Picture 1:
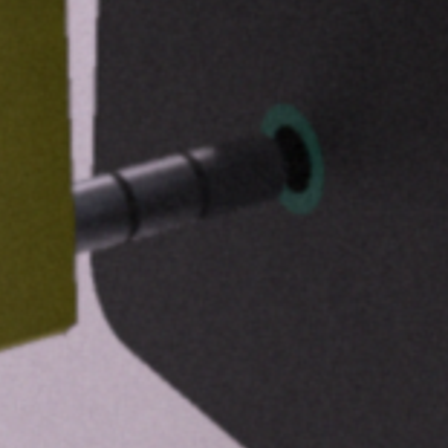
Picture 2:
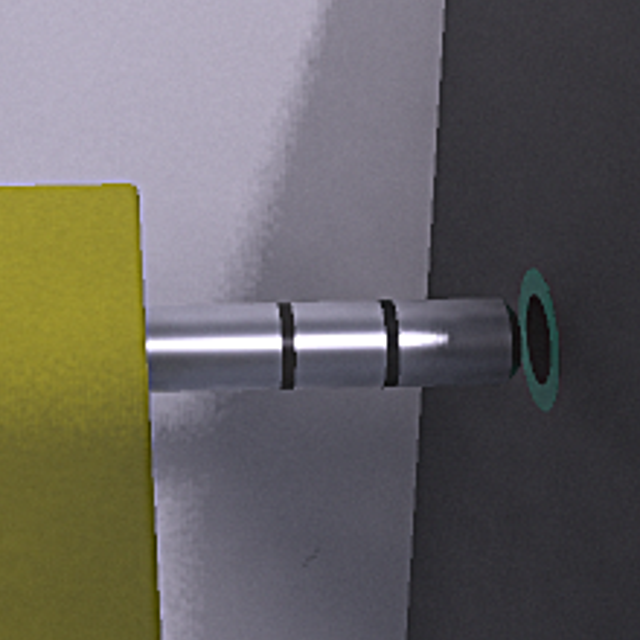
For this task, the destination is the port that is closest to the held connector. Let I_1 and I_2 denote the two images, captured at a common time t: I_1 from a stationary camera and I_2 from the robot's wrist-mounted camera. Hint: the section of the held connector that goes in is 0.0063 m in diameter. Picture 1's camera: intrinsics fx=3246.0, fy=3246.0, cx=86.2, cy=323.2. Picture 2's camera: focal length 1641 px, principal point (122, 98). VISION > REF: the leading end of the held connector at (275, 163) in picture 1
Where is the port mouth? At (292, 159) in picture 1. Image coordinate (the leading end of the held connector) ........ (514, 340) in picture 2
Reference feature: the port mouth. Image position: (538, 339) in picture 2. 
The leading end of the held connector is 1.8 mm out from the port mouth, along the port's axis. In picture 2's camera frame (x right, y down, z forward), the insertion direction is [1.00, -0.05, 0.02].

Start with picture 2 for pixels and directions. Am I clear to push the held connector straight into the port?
Yes. It's lined up and straight, so slide it straight in.
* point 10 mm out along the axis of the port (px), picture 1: (201, 182)
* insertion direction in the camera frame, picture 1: [0.86, -0.24, 0.46]
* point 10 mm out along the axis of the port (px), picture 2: (404, 347)
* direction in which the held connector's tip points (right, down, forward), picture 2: [1.00, -0.02, 0.01]
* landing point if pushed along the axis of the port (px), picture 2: (538, 339)
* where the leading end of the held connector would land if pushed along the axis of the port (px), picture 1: (292, 159)

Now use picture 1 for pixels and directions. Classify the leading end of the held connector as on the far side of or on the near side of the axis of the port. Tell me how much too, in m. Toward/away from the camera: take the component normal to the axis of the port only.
0.000 m
